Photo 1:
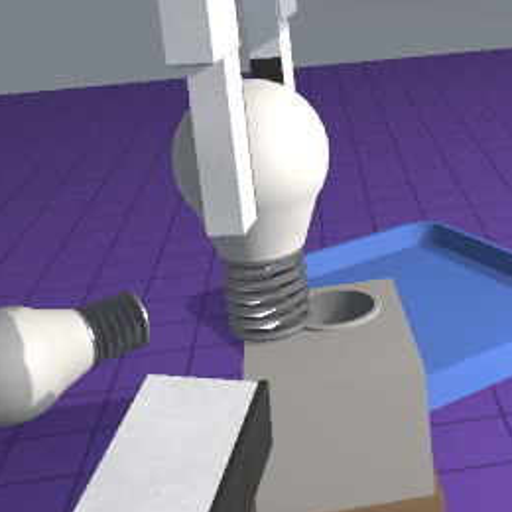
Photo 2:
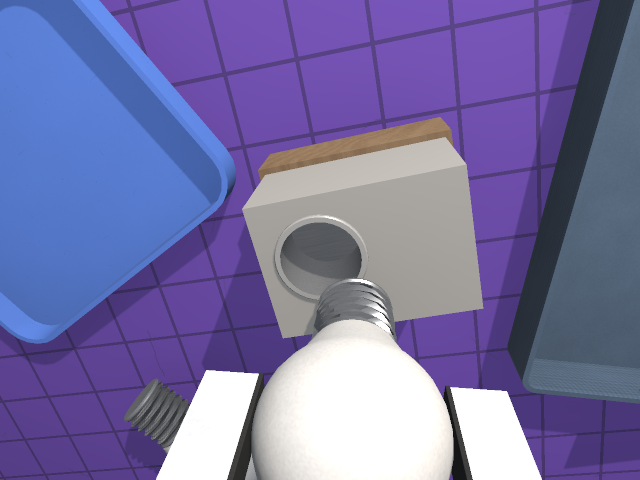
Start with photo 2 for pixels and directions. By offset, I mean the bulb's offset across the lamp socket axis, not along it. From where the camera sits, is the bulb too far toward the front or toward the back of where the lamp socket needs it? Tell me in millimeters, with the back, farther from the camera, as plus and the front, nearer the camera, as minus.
+17.1 mm
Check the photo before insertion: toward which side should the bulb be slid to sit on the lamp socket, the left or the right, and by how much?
The left, 12.9 mm
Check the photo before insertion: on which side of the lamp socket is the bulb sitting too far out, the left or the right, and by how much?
The right, 12.9 mm
